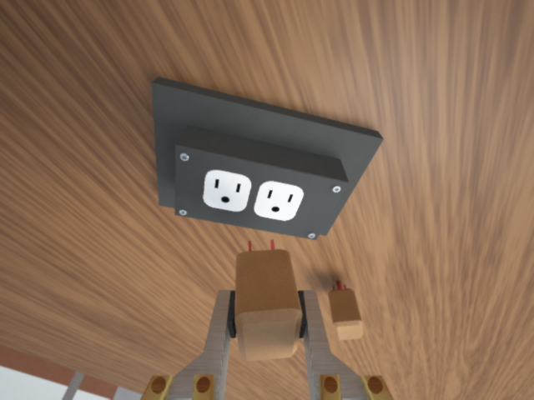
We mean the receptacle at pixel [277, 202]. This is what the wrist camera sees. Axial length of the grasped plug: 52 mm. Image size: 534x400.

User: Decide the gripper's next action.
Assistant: Tilt the grasped plug's rear end 6° to the left and 5° further from the camera, pivoting on its tip. Roll it 13° clockwise, as seen from its rear end. Move the grasped plug 9.5 mm to the right and 15.2 mm nearer to the camera. Then guide it straight in.
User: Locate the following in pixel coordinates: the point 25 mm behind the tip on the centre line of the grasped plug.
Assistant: x=264, y=286
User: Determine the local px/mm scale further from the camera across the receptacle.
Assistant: 1.2
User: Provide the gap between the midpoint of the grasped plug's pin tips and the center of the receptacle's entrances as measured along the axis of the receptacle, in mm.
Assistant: 24.8
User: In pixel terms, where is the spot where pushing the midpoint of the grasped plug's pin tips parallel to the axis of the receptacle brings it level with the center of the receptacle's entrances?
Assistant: x=262, y=219
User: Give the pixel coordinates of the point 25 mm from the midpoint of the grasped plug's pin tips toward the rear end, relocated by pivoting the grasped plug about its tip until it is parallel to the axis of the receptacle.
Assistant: x=259, y=289
